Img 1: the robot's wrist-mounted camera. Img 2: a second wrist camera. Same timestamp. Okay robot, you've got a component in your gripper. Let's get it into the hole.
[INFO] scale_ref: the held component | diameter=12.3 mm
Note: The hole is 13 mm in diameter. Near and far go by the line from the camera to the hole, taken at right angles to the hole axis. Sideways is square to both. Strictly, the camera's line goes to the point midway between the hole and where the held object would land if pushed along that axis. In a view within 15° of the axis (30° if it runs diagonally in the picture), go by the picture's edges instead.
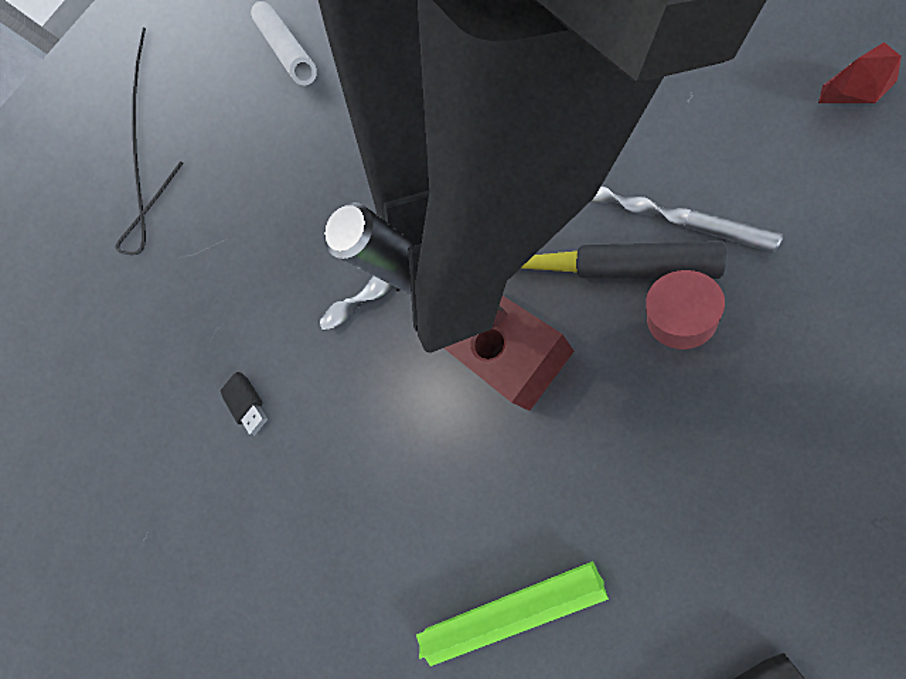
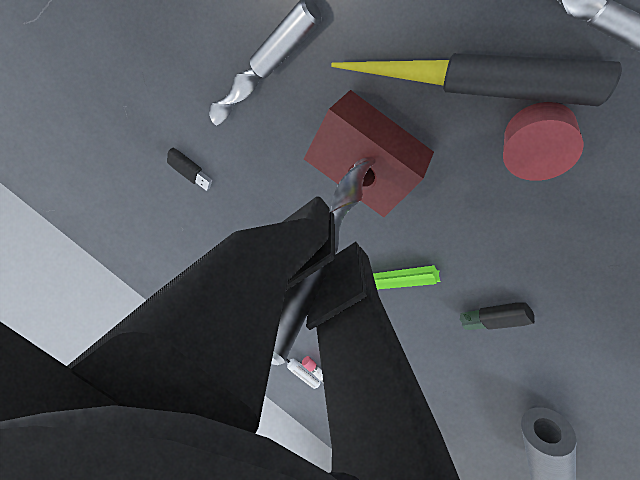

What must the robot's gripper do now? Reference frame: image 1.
Swing the component's tail end 7° toward the top of the picture, pivoting on its leading end. Shift the component 3.6 mm to the left and 8.8 mm toward the bottom of the picture. Then guide it straight in.
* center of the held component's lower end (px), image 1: (494, 320)
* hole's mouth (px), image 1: (487, 342)
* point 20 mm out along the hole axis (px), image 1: (469, 329)
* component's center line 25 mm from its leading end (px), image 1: (472, 306)
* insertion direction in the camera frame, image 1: [0.40, 0.29, 0.87]
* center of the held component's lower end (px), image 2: (364, 163)
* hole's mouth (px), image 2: (361, 177)
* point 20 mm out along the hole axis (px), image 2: (347, 198)
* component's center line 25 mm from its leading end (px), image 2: (347, 197)
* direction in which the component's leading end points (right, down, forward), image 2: [0.38, -0.72, 0.58]
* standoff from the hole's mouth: 2.0 mm
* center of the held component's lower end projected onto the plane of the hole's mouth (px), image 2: (366, 161)
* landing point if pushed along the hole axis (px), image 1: (495, 321)
